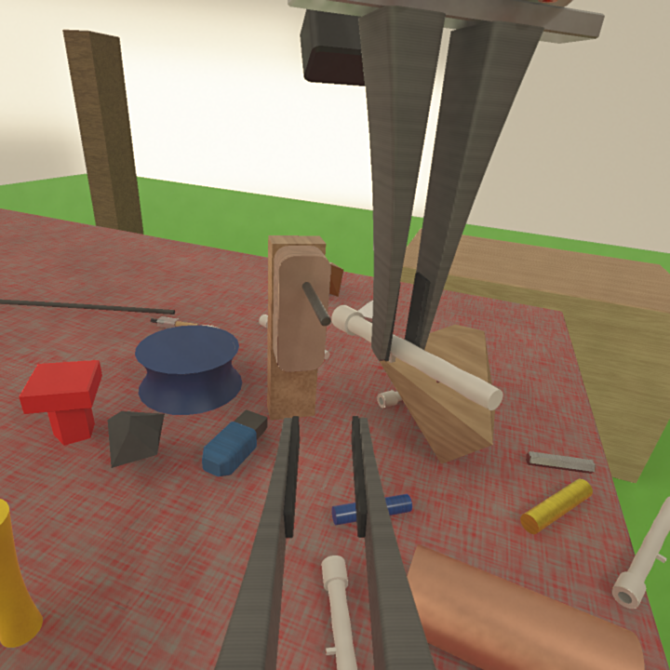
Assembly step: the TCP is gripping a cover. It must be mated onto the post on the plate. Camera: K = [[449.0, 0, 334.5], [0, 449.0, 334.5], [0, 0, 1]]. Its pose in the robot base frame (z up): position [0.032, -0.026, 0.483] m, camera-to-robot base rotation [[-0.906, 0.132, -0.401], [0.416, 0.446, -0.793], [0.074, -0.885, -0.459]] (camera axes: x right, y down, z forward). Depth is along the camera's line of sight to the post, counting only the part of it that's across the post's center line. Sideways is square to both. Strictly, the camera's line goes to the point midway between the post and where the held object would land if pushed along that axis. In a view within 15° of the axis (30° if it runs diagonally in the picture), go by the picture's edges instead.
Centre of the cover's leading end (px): (341, 316)
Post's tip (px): (325, 321)
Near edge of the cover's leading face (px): (336, 307)
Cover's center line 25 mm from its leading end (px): (375, 335)
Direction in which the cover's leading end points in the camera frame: [-0.54, -0.33, 0.77]
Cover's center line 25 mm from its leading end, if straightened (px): (358, 343)
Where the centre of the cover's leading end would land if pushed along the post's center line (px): (339, 314)
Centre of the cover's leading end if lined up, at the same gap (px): (327, 323)

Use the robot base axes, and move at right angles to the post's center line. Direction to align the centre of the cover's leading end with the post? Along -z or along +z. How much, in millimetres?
3.5 mm -z

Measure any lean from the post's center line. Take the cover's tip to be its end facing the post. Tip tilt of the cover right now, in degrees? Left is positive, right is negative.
+18.1°

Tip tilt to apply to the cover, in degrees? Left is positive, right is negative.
-18.1°

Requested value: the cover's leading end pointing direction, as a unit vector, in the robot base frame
[0.14, -0.99, -0.10]

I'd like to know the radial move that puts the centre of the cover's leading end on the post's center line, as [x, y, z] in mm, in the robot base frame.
[6.1, -1.1, -3.5]

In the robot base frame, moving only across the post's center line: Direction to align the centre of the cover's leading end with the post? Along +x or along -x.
+x

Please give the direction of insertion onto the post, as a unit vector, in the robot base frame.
[-0.17, -0.99, 0.00]
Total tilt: 18.6 degrees
